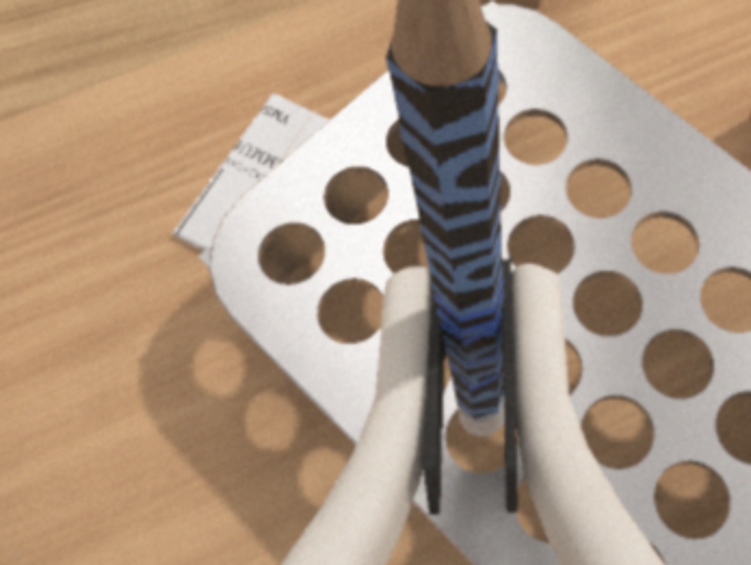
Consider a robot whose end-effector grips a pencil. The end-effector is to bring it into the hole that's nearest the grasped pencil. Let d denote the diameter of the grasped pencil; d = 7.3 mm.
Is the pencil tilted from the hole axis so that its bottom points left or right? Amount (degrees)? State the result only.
0.1° left
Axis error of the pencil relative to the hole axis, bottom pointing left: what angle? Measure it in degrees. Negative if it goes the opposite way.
0.1
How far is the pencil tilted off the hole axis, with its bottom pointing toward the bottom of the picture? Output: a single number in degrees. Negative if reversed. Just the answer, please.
-0.2
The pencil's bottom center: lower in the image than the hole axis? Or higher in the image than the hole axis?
higher
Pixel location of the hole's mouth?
x=482, y=435
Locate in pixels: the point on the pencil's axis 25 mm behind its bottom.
x=477, y=371
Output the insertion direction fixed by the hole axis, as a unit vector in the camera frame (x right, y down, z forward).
[0.01, 0.43, 0.90]
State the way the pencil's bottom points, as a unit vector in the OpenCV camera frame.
[0.01, 0.42, 0.91]
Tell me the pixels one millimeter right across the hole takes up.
6.3
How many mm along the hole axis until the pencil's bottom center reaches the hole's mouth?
Unclear when looking along the axis: roughly 2 to 20 mm. A side view would help.
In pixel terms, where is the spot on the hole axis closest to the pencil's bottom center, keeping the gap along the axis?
x=481, y=428
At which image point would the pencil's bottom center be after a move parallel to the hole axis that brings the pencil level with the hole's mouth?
x=483, y=421
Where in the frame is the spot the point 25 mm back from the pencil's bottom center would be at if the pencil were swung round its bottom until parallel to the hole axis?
x=477, y=370
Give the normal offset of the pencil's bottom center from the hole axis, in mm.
2.2
